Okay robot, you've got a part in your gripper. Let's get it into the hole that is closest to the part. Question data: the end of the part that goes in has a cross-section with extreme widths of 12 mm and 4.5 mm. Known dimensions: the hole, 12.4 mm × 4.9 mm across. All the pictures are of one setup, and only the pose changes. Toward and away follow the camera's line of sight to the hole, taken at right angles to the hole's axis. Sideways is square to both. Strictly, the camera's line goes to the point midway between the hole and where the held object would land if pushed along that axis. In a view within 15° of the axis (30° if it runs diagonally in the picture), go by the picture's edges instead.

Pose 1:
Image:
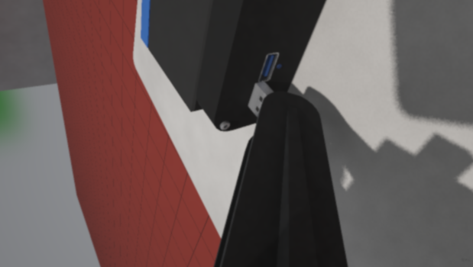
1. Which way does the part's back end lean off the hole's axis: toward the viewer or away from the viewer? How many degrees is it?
0°
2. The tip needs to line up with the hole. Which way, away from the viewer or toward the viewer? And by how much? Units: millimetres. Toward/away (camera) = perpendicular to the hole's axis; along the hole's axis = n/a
7.0 mm toward
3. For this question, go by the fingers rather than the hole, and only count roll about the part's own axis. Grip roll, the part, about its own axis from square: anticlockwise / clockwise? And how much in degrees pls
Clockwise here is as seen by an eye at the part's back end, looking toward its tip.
0°
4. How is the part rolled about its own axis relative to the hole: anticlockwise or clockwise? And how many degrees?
0°
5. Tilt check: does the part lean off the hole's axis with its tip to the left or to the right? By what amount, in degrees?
0°
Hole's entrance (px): (268, 67)
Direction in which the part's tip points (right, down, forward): [-0.59, -0.65, 0.48]

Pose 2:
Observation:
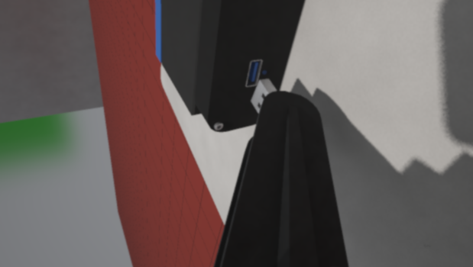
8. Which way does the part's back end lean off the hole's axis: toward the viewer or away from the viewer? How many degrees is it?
7° away
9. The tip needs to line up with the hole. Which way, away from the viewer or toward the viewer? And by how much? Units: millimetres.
2.9 mm away
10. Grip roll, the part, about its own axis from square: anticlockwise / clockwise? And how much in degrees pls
0°
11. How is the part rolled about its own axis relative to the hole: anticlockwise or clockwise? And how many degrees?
2° clockwise
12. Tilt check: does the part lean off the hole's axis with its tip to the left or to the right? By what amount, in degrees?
6° right
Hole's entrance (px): (253, 73)
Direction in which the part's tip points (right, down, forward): [-0.49, -0.73, 0.48]

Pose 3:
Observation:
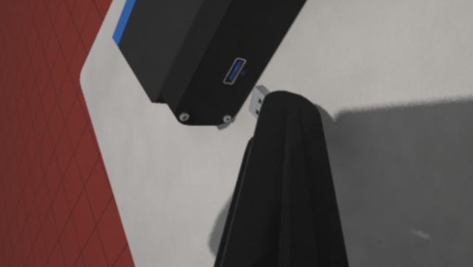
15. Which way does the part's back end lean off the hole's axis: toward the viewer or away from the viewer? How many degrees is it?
4° toward
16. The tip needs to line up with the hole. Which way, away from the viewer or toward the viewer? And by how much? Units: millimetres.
1.8 mm away
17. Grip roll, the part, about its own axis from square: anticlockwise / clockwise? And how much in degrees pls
0°
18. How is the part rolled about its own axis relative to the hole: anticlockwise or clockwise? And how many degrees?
20° anticlockwise
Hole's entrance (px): (234, 71)
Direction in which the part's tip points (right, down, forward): [-0.60, -0.58, 0.56]

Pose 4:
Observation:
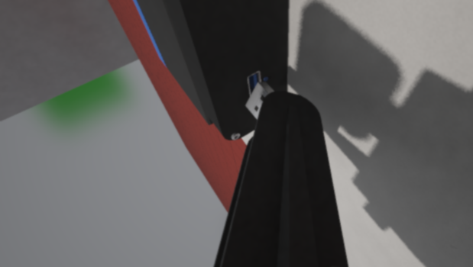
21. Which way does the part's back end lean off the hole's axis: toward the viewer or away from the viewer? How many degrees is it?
0°
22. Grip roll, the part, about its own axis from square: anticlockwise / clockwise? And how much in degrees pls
12° clockwise
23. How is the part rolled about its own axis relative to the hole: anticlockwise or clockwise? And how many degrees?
35° clockwise
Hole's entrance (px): (254, 84)
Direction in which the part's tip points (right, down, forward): [-0.60, -0.65, 0.46]

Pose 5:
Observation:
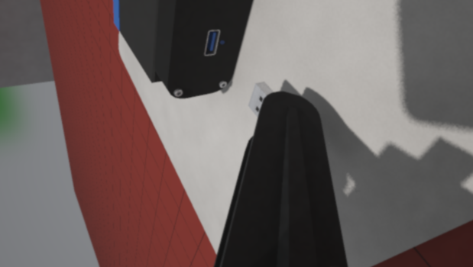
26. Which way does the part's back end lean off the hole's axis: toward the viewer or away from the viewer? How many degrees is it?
0°
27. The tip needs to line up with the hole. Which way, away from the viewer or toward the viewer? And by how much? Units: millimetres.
0.0 mm
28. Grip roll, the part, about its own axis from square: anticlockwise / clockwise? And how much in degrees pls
0°
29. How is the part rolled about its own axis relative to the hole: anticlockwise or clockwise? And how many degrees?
0°
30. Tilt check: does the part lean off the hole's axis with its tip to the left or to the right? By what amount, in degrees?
0°
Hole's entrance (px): (212, 43)
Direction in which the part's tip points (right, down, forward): [-0.59, -0.65, 0.48]

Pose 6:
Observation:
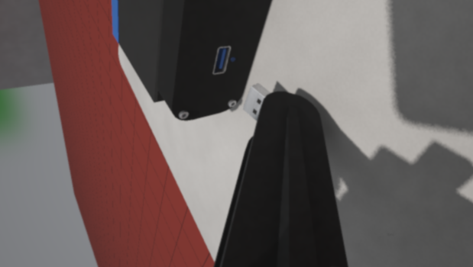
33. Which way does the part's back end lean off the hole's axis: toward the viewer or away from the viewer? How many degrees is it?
10° away
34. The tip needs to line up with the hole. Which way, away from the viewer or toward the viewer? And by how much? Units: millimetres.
4.2 mm toward
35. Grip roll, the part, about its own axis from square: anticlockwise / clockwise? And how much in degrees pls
2° clockwise
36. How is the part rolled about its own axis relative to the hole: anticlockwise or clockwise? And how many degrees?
3° clockwise
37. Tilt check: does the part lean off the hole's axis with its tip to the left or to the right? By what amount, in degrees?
9° left
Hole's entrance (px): (221, 60)
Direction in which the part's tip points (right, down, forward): [-0.74, -0.60, 0.30]
